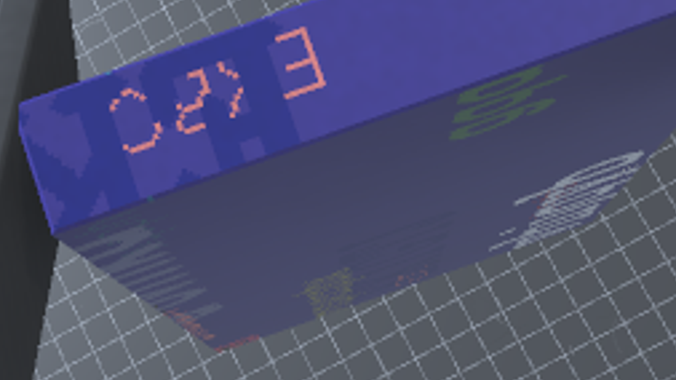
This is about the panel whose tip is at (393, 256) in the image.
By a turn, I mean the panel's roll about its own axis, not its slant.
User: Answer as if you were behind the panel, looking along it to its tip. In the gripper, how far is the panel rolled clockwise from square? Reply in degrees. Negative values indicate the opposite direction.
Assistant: -22
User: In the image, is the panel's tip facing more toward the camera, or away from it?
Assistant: away
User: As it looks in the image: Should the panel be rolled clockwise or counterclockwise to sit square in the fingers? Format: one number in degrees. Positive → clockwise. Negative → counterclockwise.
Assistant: 22
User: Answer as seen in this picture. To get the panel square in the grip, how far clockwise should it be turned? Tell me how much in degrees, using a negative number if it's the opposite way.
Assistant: 22
